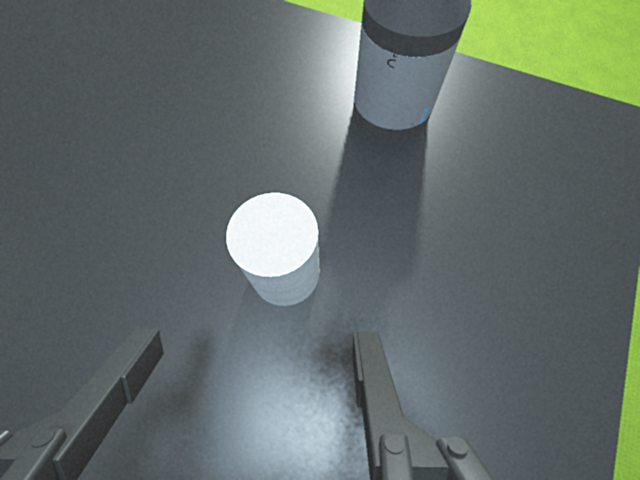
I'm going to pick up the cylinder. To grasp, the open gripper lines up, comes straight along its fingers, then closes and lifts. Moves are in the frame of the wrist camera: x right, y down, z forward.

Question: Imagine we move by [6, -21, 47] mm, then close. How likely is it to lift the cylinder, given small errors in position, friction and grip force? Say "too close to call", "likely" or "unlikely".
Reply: too close to call

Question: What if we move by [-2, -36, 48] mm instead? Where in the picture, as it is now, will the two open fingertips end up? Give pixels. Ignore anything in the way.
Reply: [199, 244] and [339, 245]

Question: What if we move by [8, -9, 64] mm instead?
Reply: [228, 292] and [357, 293]

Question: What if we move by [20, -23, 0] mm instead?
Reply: [214, 281] and [405, 283]

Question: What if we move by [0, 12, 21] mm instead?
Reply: [183, 354] and [348, 357]
